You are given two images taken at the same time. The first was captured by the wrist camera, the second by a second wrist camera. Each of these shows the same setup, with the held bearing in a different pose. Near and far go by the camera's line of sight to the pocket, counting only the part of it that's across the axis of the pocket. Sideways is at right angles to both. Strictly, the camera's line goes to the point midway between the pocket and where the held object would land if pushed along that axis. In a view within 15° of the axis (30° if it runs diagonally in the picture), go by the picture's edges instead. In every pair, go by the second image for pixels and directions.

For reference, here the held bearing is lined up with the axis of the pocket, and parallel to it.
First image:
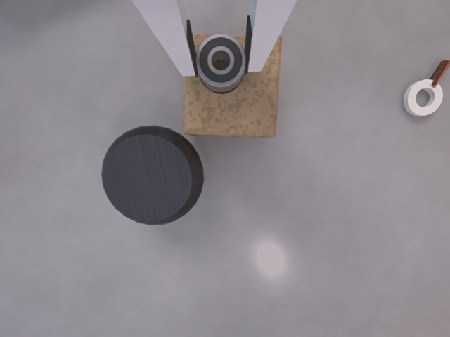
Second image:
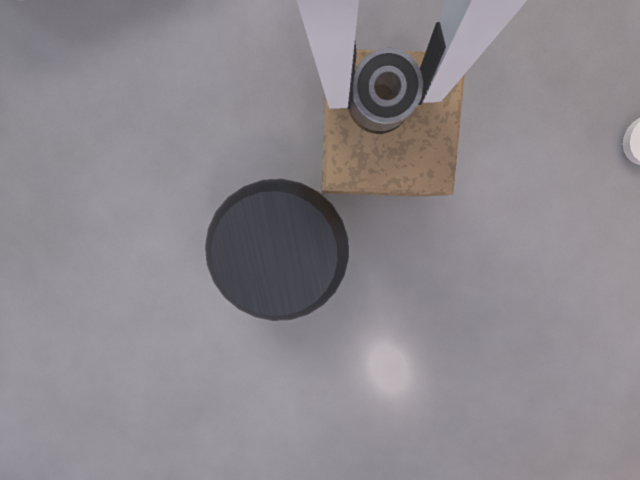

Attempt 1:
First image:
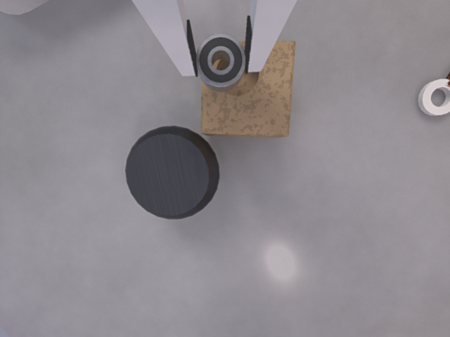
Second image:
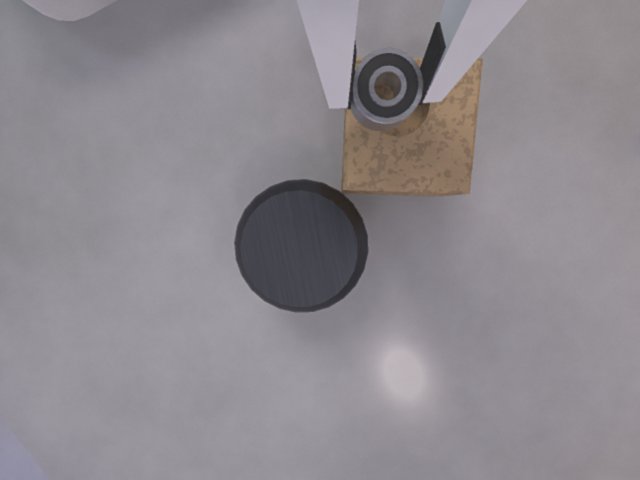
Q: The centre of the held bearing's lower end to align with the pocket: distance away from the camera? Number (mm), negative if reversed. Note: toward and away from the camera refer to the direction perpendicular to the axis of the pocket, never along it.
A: 4.5
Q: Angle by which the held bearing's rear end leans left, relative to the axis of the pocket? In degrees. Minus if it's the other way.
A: -3
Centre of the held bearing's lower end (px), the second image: [381, 97]
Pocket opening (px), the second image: [398, 104]
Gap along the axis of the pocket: 9.7 mm

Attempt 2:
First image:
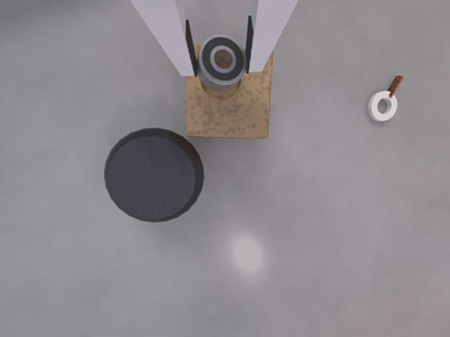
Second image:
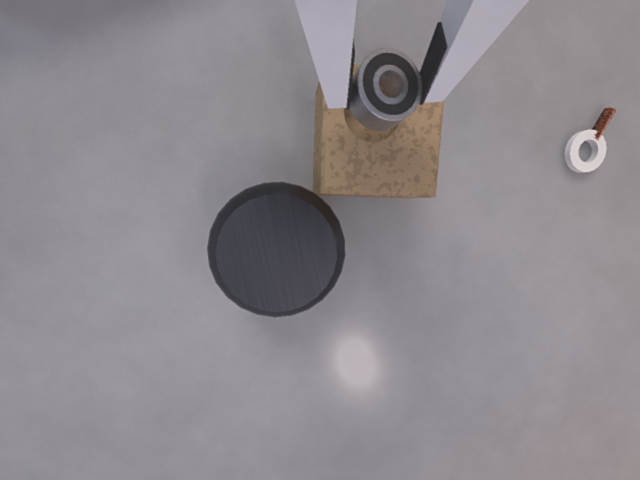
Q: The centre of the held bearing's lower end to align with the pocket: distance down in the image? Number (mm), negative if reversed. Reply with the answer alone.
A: 0.6
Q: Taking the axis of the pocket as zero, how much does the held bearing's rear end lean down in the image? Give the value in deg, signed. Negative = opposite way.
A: -6
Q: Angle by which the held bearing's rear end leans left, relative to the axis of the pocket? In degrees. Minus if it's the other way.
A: -6
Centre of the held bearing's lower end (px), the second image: [377, 98]
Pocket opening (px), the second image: [372, 111]
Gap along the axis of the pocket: 13.1 mm
